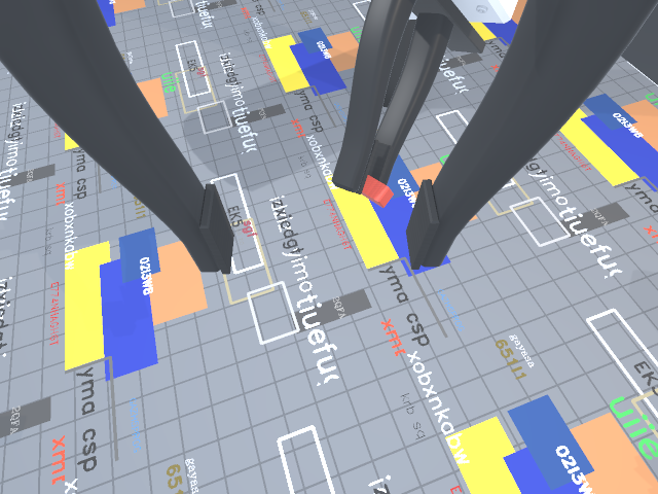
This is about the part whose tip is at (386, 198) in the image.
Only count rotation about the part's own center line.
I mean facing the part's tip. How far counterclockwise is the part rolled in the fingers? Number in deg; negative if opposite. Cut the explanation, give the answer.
-19
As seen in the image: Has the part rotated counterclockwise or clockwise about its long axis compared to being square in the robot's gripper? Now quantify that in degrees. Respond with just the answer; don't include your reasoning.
19° clockwise
